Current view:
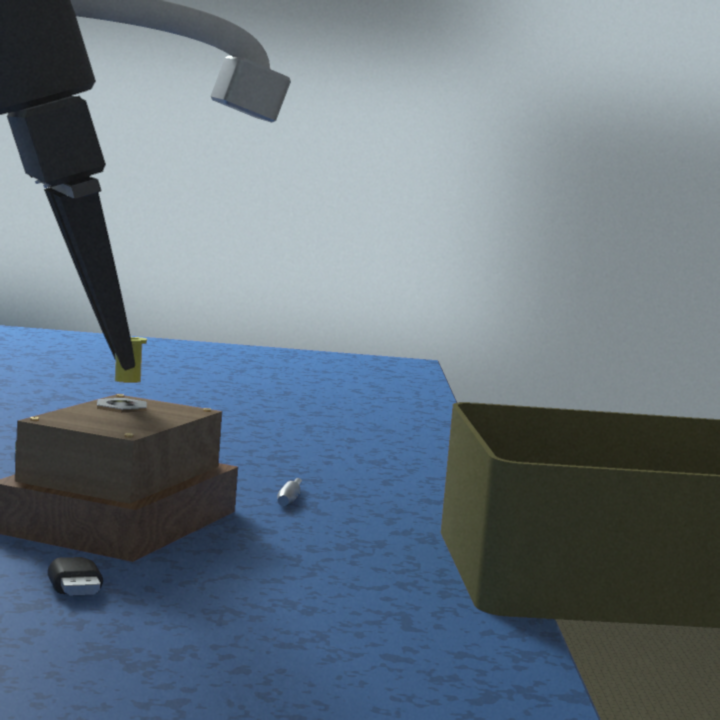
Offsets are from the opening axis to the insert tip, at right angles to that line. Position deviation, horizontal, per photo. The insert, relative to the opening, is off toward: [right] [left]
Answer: Right
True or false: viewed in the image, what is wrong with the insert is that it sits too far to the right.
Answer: True
